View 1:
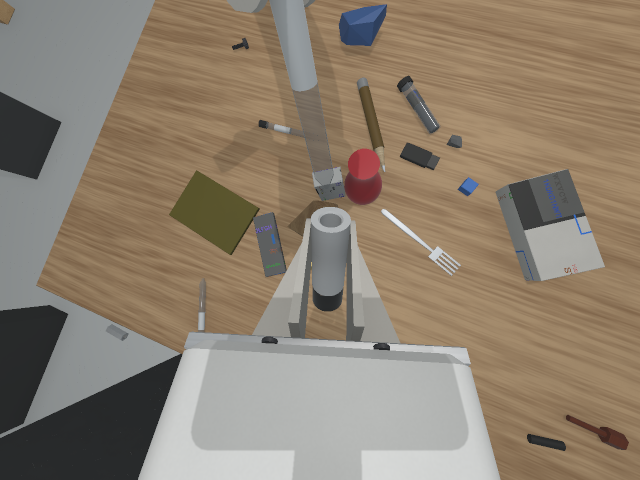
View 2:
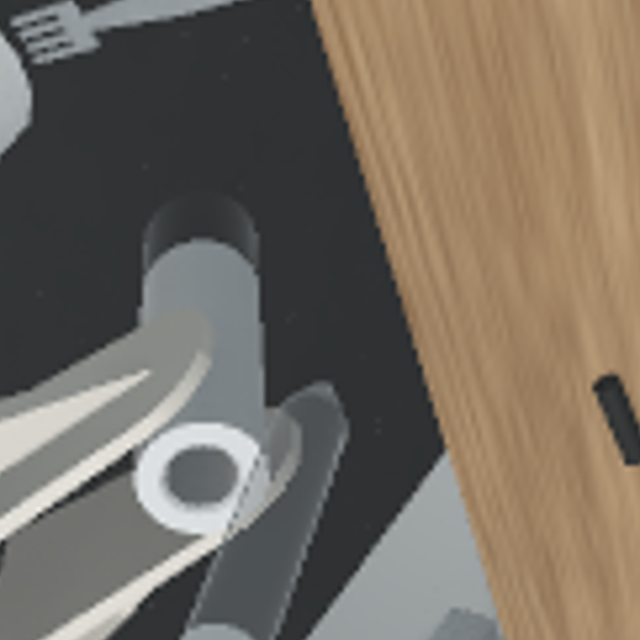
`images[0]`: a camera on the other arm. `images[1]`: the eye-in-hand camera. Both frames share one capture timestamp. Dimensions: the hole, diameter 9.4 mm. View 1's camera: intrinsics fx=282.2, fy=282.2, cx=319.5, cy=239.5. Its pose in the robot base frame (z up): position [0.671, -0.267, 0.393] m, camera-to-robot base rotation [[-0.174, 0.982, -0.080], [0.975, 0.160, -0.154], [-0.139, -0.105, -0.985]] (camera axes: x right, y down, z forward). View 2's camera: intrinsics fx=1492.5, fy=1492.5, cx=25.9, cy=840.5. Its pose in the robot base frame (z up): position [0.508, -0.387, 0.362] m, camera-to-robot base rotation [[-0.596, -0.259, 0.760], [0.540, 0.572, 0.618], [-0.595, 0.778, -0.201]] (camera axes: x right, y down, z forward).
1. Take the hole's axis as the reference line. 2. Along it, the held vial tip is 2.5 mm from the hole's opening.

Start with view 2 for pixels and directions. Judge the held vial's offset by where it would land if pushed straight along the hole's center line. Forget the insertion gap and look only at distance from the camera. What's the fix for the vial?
Move it away from the camera.
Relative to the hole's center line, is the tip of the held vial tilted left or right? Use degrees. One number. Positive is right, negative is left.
15.1
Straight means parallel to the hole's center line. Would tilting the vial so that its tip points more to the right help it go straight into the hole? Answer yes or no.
no
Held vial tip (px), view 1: (326, 187)
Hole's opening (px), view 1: (330, 219)
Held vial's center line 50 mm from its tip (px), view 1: (303, 79)
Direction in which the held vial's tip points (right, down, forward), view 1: [0.17, 0.56, 0.81]
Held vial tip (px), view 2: (323, 390)
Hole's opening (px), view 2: (201, 479)
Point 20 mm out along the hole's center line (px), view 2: (202, 581)
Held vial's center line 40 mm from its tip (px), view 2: (242, 603)
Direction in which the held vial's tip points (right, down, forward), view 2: [0.33, -0.73, 0.60]
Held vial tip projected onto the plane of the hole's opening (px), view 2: (322, 378)
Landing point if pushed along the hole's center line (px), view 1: (326, 191)
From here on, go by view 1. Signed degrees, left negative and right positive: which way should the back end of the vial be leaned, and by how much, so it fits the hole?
+9.8°
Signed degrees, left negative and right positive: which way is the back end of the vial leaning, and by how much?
-9.8°
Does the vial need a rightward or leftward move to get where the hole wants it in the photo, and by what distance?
Rightward, 2.3 mm
